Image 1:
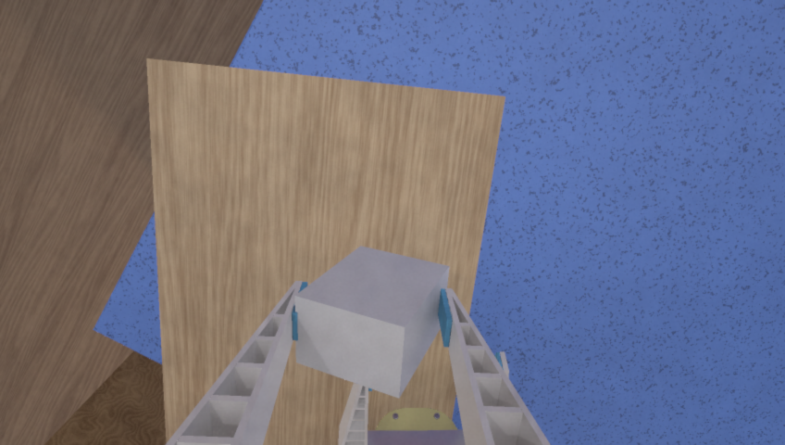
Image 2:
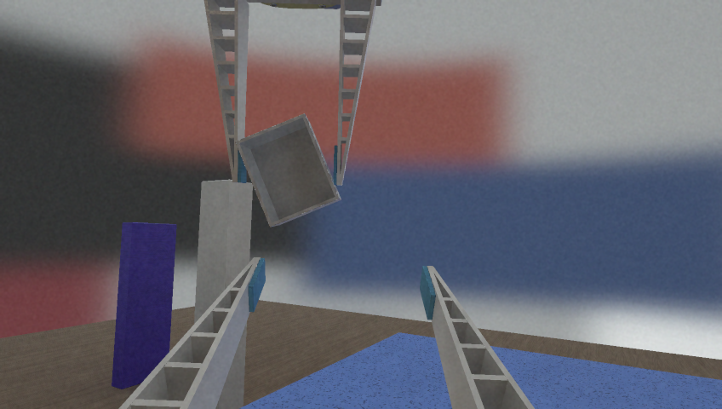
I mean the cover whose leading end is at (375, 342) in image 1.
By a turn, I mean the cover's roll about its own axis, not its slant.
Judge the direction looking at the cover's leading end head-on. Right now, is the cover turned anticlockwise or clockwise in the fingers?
anticlockwise
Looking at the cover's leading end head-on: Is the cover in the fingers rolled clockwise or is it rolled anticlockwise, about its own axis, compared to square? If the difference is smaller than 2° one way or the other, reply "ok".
anticlockwise
